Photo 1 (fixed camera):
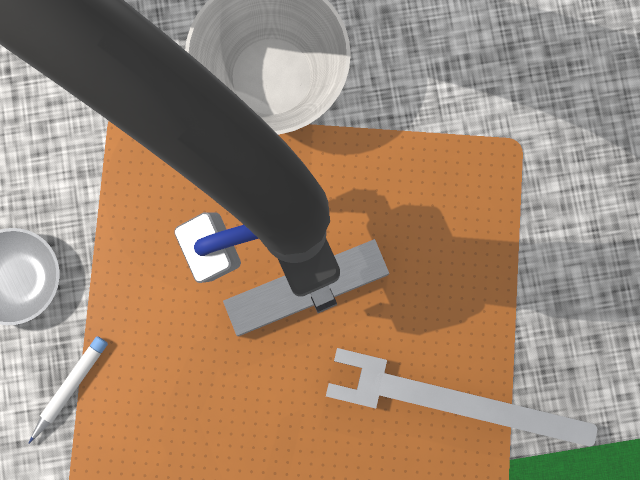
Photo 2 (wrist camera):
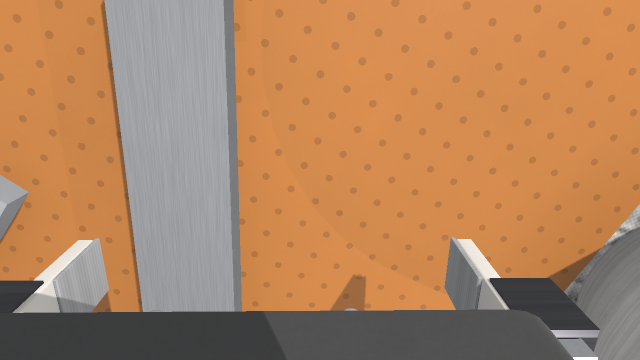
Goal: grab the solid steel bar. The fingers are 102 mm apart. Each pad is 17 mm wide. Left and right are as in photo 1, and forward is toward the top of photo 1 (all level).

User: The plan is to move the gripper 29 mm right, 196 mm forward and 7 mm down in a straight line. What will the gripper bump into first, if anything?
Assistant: The bowl
